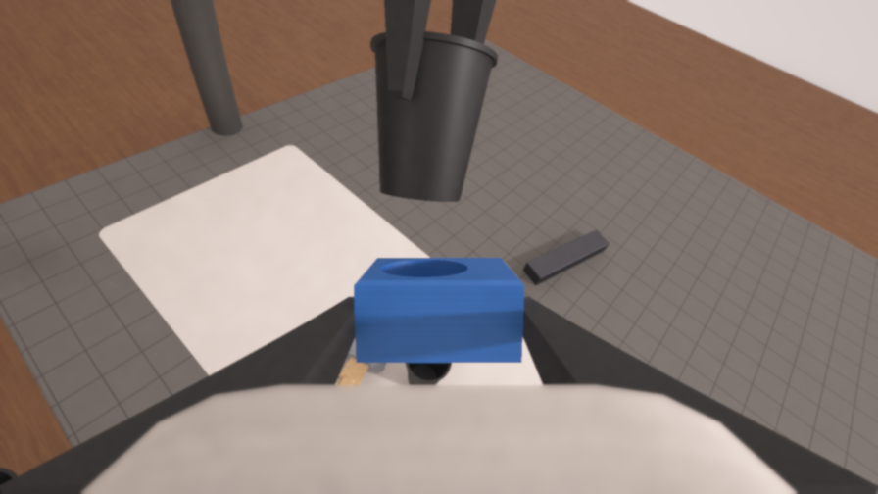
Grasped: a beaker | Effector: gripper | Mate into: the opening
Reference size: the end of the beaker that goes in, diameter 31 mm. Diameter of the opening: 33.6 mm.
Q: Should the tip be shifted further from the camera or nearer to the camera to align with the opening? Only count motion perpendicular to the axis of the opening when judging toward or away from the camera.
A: nearer
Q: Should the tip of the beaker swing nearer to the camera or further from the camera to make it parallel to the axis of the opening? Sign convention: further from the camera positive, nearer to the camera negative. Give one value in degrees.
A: -4.4
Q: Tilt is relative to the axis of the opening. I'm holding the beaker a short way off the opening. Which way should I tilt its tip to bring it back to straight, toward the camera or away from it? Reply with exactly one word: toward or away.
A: toward
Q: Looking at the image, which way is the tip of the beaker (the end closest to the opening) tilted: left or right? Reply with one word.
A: left
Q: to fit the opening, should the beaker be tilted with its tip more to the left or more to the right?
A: right
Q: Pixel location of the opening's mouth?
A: [424, 267]
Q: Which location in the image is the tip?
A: [420, 195]
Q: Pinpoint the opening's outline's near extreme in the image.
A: [424, 277]
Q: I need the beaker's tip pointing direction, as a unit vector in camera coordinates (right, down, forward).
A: [-0.11, 0.97, 0.22]
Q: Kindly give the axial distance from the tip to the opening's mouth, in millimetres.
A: 27.2 mm
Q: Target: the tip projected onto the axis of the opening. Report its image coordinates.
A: [424, 196]
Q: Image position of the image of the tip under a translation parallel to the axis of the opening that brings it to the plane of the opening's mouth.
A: [420, 264]
